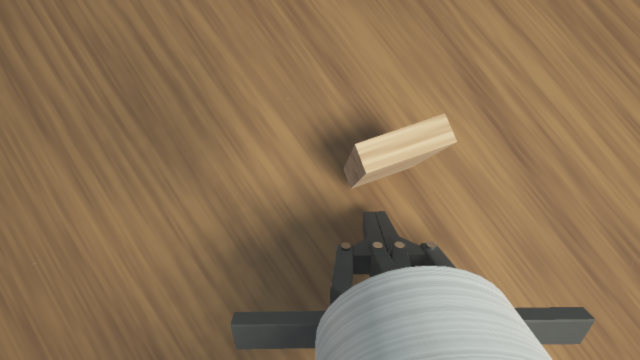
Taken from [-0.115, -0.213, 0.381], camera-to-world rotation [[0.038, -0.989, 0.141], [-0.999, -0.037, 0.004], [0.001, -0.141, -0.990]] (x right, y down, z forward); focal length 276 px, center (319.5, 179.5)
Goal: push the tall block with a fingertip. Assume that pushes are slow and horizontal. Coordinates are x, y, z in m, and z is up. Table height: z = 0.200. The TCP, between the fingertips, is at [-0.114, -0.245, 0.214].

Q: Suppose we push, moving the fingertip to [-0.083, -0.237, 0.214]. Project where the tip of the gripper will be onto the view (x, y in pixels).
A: [361, 167]

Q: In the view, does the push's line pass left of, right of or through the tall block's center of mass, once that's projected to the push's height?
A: Left of it

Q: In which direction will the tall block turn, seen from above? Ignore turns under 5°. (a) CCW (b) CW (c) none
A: b

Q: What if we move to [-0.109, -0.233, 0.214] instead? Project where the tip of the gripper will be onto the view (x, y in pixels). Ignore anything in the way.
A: [353, 211]
